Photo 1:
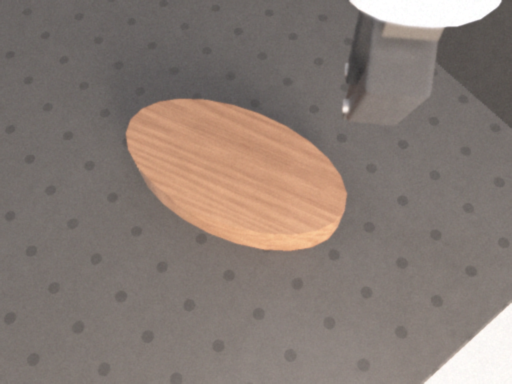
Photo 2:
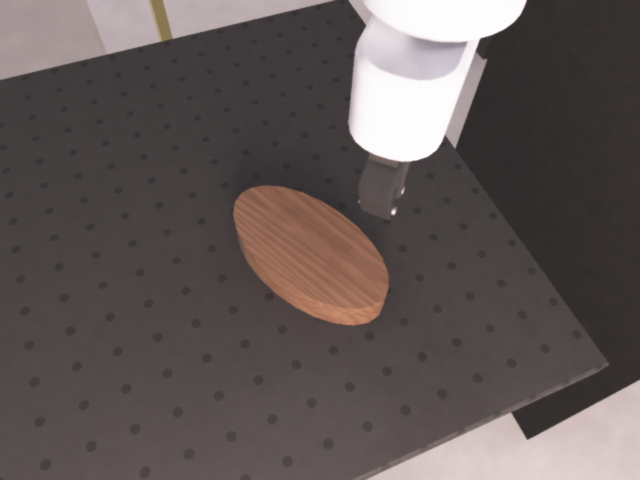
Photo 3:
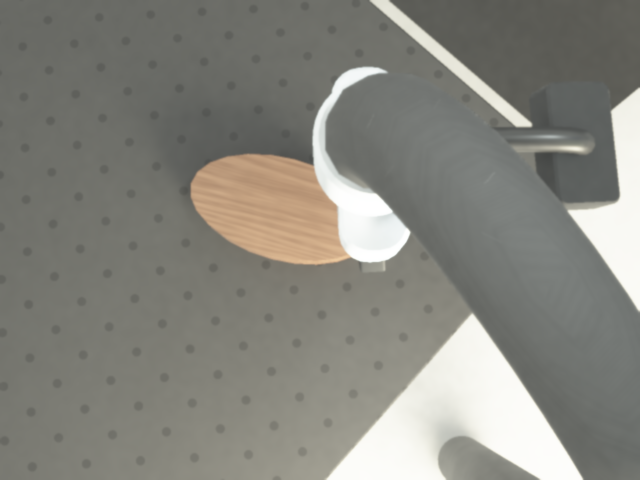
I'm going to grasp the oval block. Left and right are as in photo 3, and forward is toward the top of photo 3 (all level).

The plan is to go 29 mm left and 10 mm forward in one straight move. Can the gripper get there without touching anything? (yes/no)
yes
